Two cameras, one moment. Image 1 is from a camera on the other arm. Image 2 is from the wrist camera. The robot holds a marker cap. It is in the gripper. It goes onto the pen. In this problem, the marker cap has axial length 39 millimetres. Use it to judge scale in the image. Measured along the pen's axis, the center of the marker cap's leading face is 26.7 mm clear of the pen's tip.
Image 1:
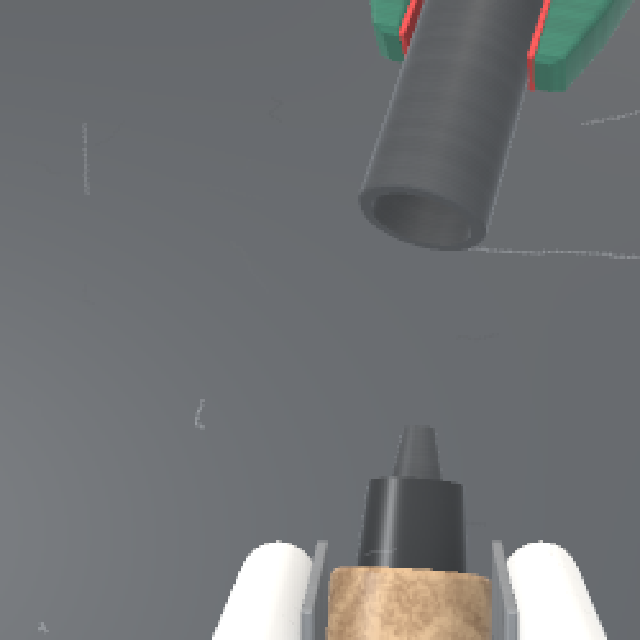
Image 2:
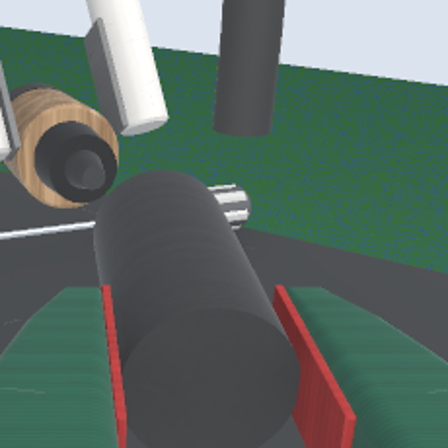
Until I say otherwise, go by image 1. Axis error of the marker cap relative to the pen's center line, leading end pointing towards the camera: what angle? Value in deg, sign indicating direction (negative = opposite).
5.2
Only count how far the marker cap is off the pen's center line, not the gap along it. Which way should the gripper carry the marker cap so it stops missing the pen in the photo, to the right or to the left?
It should carry it to the right.
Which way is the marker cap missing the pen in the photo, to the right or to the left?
It's missing it to the left.
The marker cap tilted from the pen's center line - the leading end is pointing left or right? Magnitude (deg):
Left, 12.3°
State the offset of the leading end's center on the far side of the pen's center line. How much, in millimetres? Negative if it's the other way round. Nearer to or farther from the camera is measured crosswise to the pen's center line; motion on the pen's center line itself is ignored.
1.7
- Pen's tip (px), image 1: [419, 428]
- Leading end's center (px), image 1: [421, 220]
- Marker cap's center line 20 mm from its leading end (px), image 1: [459, 93]
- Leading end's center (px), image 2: [158, 231]
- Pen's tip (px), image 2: [94, 177]
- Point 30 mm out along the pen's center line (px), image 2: [156, 228]
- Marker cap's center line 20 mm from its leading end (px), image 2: [180, 300]
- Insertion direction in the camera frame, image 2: [-0.23, -0.34, 0.91]
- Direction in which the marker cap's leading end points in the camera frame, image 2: [-0.03, -0.46, 0.89]
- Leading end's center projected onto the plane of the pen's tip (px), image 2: [102, 186]
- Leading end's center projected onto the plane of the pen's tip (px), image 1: [408, 430]
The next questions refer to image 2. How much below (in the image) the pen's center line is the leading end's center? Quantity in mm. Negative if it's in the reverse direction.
1.5
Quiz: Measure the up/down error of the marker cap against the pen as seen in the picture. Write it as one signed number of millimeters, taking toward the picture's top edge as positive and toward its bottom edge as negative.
-1.5 mm
